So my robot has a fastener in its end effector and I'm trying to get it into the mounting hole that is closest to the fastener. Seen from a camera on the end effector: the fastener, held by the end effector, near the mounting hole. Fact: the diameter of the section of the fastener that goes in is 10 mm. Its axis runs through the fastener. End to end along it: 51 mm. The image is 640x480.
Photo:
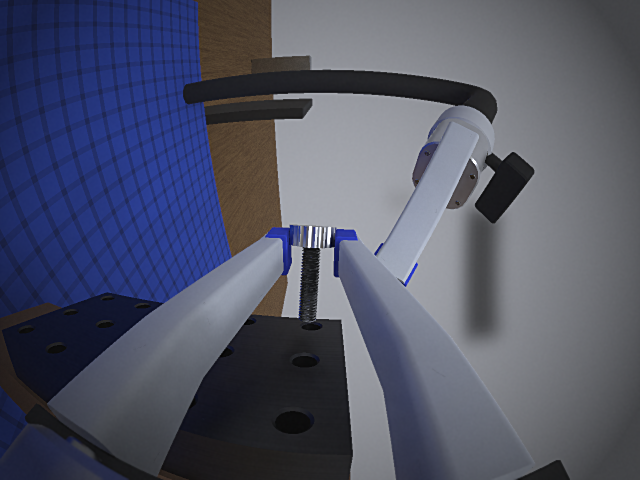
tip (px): [307, 319]
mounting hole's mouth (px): [311, 325]
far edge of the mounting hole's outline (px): [311, 322]
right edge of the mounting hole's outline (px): [320, 326]
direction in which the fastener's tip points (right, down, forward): [-0.07, 0.99, 0.08]
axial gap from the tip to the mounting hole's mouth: 7.2 mm
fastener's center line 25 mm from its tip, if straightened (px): [308, 274]
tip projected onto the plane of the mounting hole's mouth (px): [307, 331]
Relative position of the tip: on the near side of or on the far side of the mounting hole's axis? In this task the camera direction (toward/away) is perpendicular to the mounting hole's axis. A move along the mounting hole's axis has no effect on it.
near side
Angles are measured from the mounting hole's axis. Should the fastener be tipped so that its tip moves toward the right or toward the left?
Its tip should move toward the right.
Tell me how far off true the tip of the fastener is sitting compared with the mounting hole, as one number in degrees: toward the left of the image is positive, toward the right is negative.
2°
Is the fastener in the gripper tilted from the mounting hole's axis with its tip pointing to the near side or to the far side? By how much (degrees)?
0 deg
